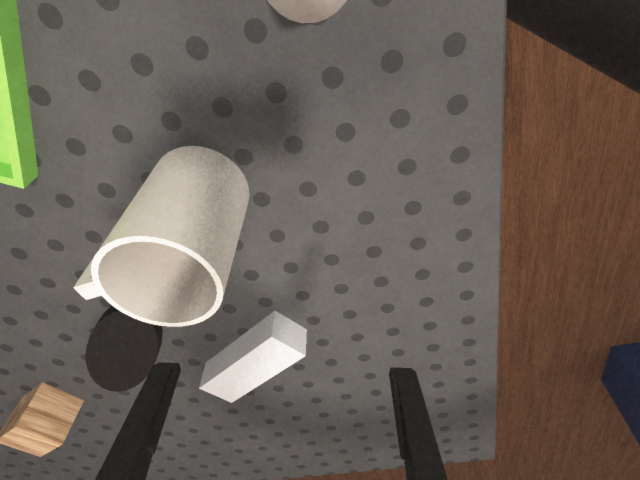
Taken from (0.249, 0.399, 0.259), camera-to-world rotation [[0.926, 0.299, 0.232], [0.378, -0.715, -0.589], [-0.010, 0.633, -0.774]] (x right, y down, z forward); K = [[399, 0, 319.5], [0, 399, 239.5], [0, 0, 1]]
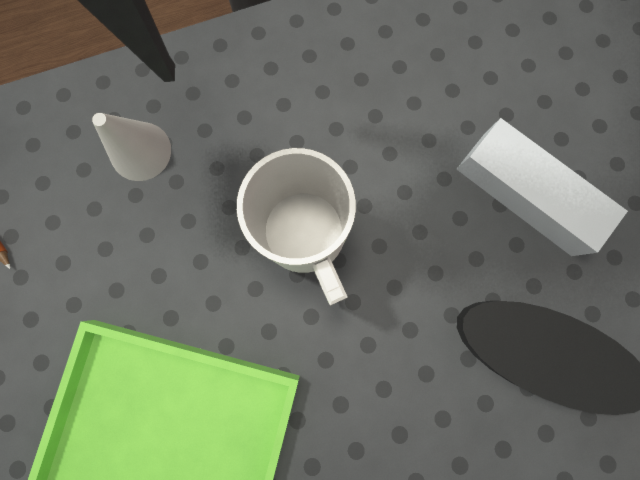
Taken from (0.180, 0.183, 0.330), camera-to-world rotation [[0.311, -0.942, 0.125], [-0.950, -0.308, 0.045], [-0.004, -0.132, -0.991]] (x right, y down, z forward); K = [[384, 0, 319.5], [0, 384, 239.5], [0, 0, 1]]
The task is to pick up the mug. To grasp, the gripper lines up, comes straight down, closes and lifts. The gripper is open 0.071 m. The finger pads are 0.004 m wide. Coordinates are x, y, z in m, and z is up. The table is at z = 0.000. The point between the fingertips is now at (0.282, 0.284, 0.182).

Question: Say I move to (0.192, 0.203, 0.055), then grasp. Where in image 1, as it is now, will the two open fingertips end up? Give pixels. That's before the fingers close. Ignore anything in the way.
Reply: (74, 229) and (183, 232)

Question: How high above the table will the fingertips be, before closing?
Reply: 0.055 m

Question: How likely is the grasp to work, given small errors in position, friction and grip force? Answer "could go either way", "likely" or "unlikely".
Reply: likely

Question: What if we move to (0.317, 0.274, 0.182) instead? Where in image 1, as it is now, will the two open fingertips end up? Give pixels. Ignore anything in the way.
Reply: (267, 400) and (457, 404)

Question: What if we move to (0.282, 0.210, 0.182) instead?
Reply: (151, 453) and (309, 456)

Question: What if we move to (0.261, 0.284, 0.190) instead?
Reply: (102, 373) and (331, 378)

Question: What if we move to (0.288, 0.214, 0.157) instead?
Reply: (181, 399) and (325, 402)

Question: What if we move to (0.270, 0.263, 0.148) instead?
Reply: (164, 317) and (329, 321)

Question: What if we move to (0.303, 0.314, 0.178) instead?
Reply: (265, 321) and (491, 326)

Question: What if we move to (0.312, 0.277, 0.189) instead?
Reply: (254, 414) and (455, 418)

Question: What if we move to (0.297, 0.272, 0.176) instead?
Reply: (216, 378) and (404, 382)
